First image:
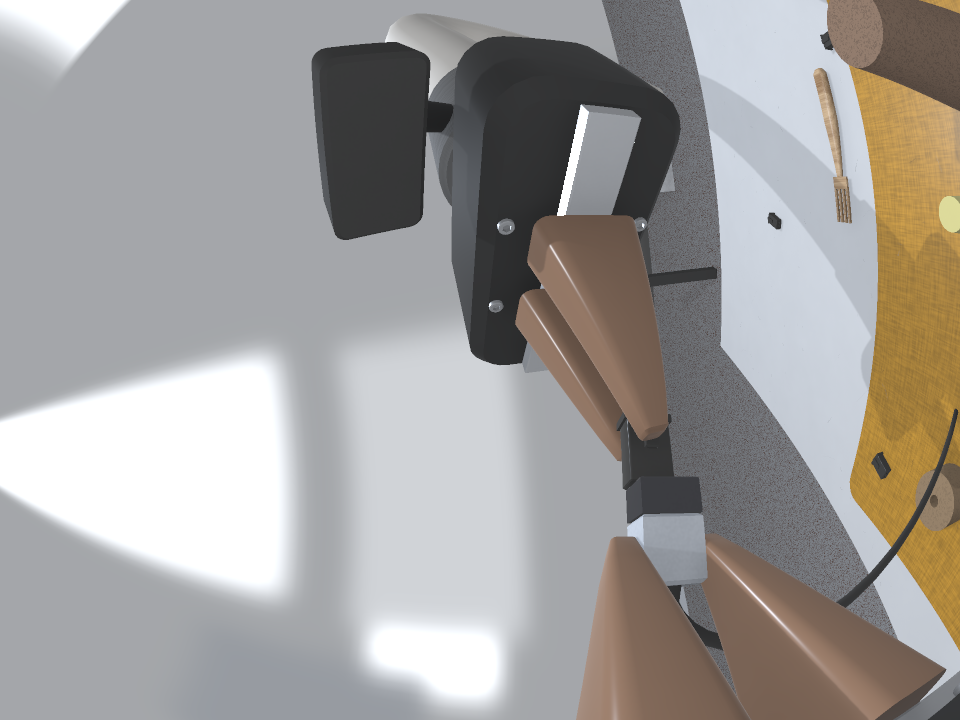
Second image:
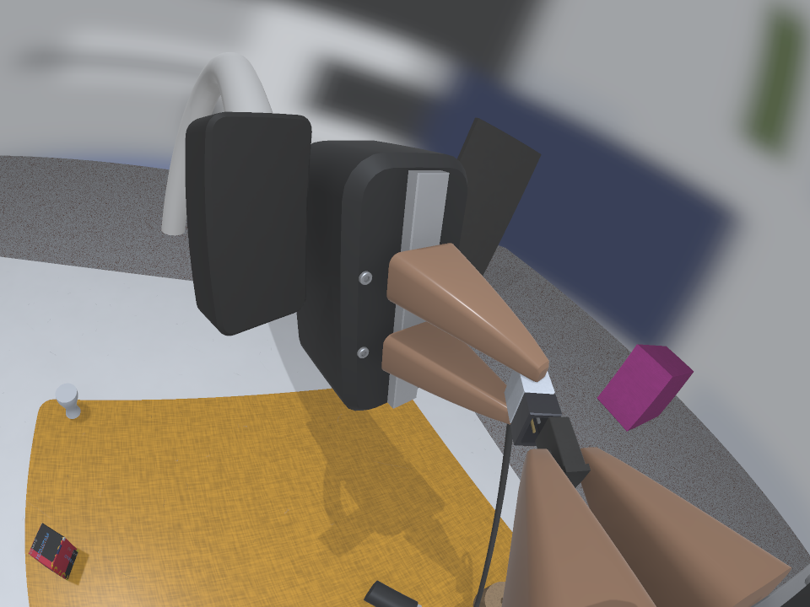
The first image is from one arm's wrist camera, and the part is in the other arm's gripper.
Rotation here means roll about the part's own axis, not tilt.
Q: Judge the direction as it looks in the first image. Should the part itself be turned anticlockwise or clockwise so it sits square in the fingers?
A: clockwise
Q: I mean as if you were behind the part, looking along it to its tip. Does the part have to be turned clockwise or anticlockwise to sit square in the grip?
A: anticlockwise
